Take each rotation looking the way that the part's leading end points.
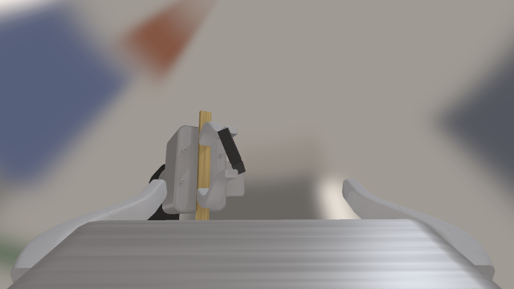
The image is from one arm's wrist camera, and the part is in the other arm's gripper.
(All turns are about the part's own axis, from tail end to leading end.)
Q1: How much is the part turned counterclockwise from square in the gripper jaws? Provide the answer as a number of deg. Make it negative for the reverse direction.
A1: -21
